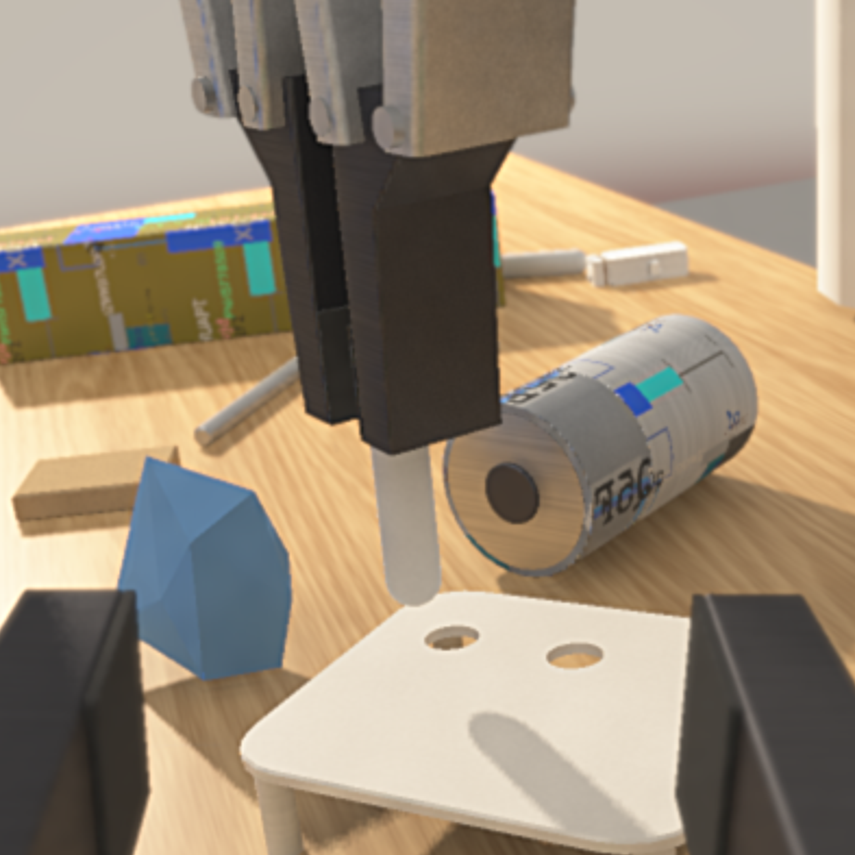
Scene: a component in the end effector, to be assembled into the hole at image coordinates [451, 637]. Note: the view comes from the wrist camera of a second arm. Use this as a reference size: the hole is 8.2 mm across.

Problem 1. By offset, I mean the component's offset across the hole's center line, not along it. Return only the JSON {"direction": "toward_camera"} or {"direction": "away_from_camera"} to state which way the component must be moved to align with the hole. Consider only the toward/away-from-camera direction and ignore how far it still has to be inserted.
{"direction": "away_from_camera"}
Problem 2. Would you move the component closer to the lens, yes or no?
No
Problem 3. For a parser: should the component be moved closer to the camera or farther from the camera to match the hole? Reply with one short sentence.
It should be moved farther from the camera.
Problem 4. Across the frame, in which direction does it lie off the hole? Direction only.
left
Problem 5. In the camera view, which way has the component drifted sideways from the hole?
To the left
